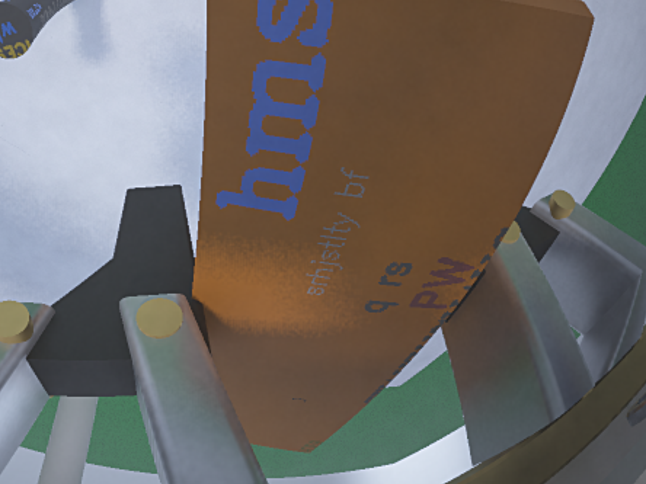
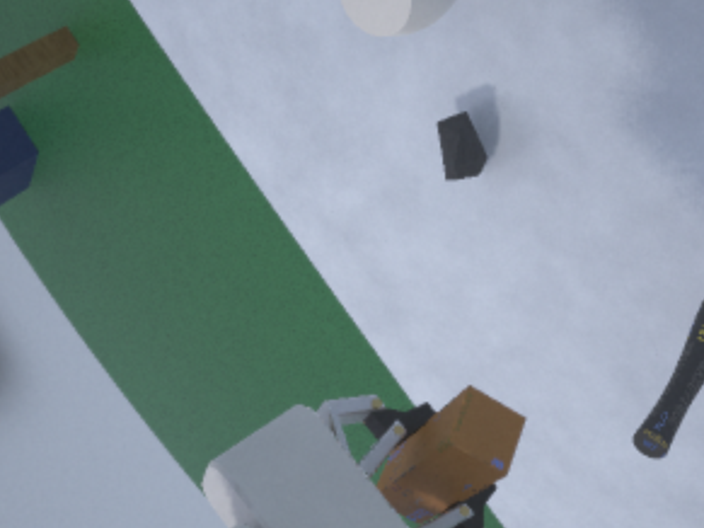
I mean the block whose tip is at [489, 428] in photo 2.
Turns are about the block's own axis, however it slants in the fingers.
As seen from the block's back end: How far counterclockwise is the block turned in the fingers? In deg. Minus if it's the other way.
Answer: -25
